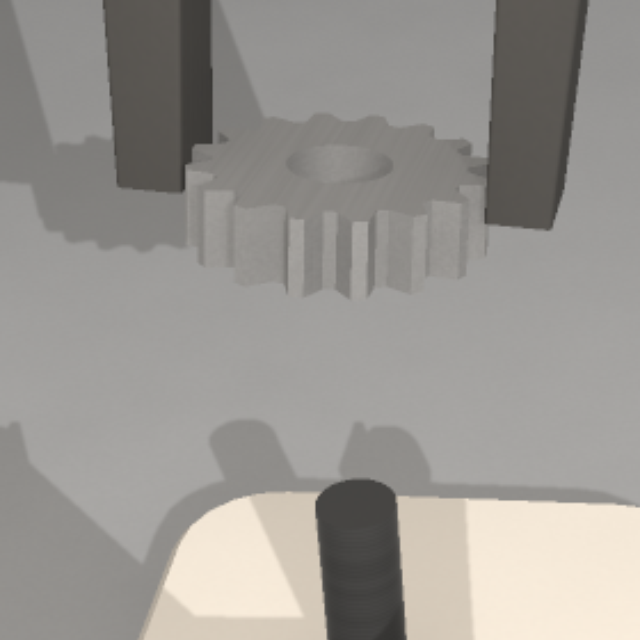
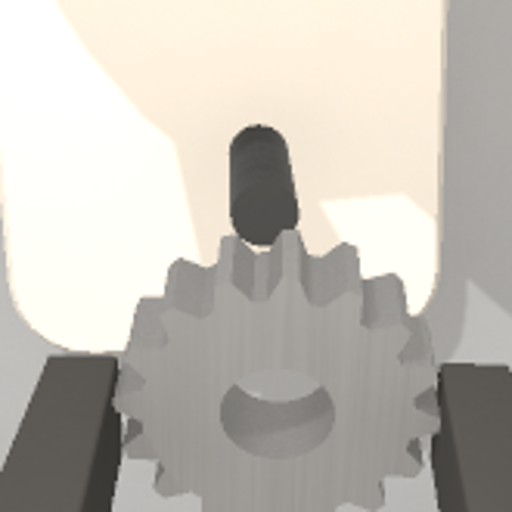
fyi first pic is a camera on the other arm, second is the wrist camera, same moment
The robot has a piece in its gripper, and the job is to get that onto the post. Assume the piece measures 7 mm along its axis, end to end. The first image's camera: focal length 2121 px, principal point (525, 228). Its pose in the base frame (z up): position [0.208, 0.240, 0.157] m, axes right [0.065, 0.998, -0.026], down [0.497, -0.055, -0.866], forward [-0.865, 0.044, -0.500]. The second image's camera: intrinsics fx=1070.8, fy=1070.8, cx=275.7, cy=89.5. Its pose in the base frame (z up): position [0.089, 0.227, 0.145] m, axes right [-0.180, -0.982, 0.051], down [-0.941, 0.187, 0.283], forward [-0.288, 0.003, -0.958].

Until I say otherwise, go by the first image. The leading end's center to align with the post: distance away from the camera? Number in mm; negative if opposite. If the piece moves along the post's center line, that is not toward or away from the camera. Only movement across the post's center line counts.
-2

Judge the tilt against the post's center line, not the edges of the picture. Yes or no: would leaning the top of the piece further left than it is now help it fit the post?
yes

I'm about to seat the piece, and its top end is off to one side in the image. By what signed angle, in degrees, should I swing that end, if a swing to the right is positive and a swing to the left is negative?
-5.5°

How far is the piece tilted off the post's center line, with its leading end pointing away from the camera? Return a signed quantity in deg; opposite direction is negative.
-7.1

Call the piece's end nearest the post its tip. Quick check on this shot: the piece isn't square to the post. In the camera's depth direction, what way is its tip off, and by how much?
Toward the camera, 7.1°
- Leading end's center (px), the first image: (338, 238)
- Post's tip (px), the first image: (355, 503)
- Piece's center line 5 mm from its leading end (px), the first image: (339, 187)
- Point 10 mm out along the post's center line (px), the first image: (349, 420)
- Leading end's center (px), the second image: (278, 359)
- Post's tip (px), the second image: (264, 214)
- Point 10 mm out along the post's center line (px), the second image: (268, 251)
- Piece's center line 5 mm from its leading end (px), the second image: (277, 396)
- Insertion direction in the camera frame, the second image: [-0.05, -0.28, 0.96]
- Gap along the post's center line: 29 mm
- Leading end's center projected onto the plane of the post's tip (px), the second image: (265, 228)
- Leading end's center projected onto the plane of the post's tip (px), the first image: (358, 492)
